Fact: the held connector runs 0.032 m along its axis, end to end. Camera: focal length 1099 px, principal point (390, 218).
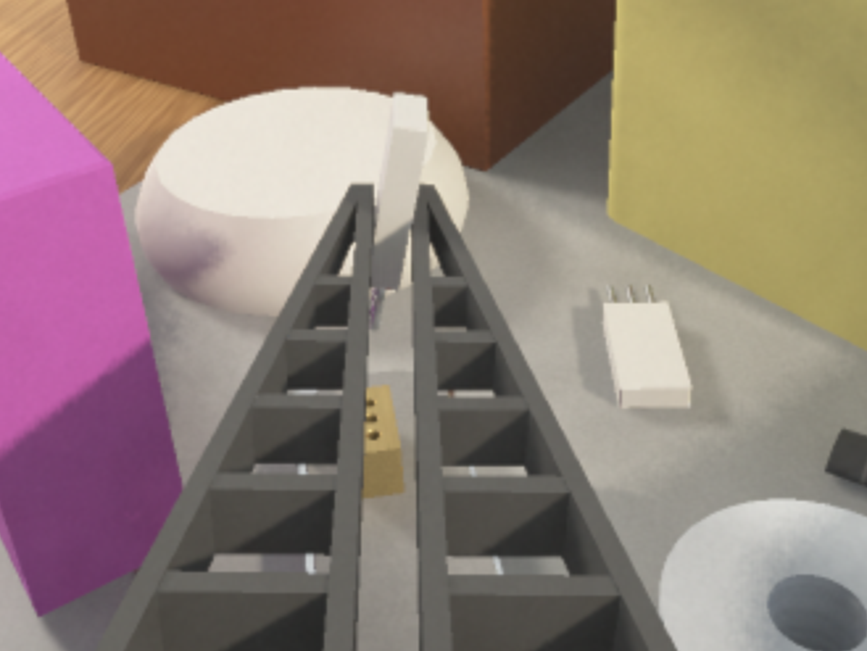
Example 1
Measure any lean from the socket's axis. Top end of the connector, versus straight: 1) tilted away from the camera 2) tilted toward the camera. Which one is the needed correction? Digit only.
2
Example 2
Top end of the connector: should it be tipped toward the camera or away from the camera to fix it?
toward
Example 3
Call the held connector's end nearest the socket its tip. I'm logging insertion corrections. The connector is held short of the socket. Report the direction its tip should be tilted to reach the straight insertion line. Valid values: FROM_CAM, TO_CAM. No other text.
FROM_CAM
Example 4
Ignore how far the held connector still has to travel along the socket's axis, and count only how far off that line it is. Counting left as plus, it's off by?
-1.9 mm
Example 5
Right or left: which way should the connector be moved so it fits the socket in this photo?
left
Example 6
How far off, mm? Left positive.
-1.9 mm
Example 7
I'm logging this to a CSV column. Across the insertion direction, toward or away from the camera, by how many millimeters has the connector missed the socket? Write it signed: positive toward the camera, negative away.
-5.5
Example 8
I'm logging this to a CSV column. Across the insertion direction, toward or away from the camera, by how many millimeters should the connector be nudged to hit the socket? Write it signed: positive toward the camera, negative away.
5.5
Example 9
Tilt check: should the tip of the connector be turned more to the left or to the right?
right
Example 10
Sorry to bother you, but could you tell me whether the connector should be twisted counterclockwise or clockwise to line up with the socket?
Counterclockwise
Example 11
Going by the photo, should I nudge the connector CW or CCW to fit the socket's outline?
Nudge it 8° CCW.
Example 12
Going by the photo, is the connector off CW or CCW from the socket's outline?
It's off 8° CW.
